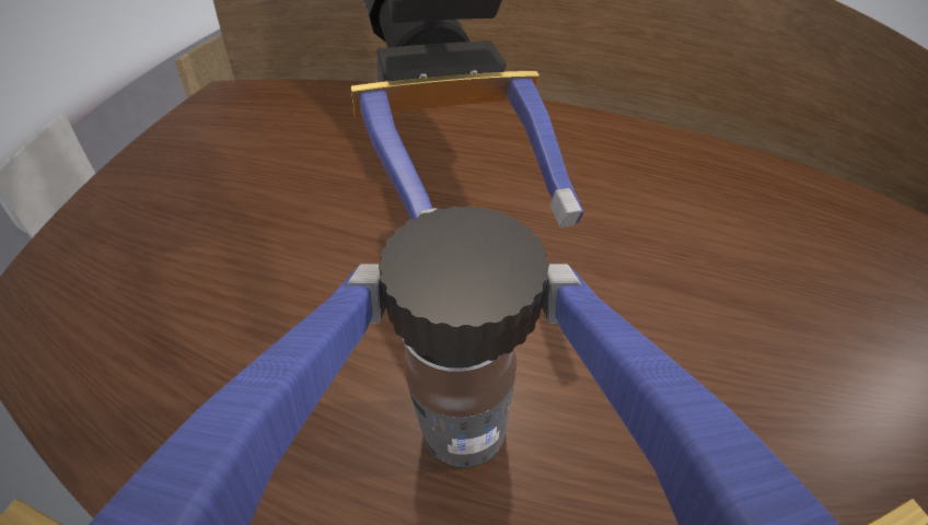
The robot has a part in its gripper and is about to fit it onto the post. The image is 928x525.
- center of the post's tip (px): (457, 319)
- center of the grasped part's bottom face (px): (463, 298)
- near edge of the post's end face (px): (459, 368)
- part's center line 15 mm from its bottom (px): (463, 266)
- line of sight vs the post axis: 35°
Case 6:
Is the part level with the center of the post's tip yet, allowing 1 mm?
no
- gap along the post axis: 21 mm
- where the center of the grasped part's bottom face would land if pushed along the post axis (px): (465, 333)
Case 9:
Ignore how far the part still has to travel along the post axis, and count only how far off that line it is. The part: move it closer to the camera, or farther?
Farther
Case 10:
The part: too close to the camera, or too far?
Too close
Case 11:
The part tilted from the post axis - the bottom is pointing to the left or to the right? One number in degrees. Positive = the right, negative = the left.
-1
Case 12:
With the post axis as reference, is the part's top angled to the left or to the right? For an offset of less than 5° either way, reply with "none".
none
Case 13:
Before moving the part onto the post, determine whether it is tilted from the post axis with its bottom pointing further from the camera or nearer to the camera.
nearer
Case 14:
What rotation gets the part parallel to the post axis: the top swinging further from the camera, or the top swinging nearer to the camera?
nearer
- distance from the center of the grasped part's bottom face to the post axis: 7 mm
